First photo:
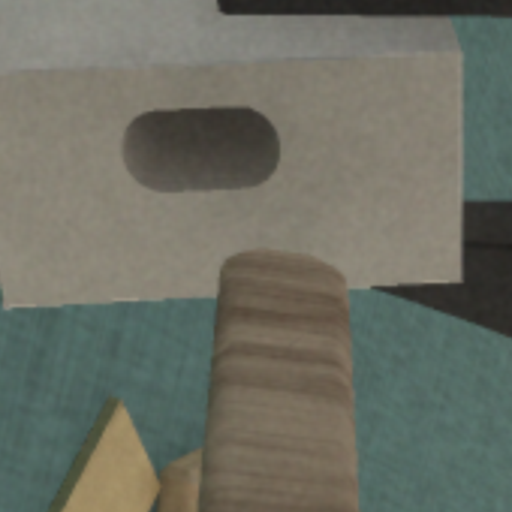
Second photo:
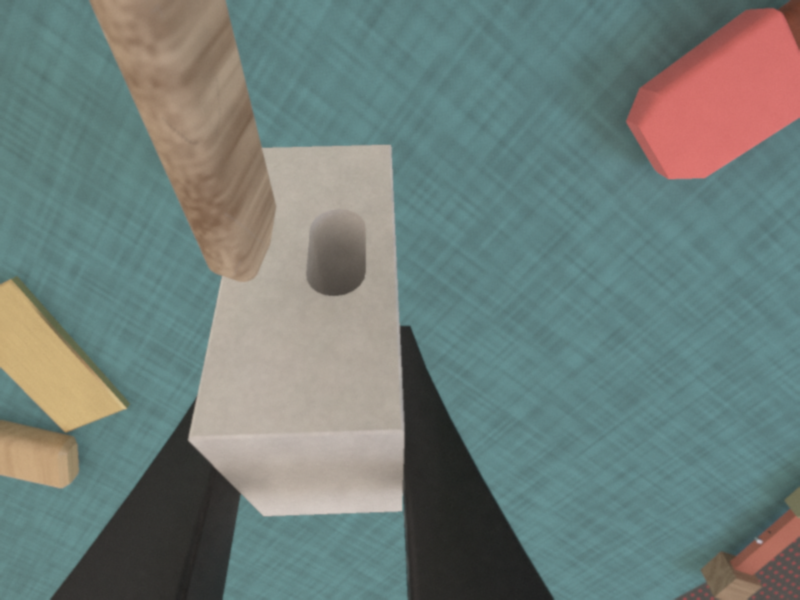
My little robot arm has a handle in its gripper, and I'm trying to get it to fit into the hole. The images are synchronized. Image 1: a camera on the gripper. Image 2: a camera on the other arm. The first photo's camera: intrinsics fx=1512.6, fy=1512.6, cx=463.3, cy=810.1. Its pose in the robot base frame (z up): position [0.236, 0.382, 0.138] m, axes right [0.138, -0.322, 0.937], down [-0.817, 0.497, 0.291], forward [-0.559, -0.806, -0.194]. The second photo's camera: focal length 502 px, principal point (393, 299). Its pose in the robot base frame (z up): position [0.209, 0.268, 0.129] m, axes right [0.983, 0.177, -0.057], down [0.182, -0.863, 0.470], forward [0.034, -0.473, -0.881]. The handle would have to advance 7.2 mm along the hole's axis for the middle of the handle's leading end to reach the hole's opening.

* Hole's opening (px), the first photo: (201, 150)
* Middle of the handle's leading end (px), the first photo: (284, 265)
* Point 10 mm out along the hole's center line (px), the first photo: (201, 190)
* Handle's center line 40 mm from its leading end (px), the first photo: (279, 480)
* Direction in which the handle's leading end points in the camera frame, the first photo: [-0.08, -0.68, 0.73]
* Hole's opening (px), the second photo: (336, 249)
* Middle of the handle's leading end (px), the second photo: (251, 257)
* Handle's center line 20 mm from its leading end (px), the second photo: (196, 93)
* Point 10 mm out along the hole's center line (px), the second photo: (328, 194)
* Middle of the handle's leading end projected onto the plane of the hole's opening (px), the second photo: (265, 294)
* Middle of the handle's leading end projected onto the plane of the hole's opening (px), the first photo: (282, 235)
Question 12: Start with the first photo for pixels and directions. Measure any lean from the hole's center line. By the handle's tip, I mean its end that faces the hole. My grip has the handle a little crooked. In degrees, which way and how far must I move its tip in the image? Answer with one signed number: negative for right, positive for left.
2°
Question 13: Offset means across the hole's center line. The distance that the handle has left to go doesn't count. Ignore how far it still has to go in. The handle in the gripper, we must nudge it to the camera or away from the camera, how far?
To the camera, 8.3 mm.
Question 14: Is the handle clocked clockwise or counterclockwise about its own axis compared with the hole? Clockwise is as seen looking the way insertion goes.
Clockwise
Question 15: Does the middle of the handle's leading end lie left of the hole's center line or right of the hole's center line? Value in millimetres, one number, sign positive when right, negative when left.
+7.6
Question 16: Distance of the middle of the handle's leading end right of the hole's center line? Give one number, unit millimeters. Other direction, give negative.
+7.6
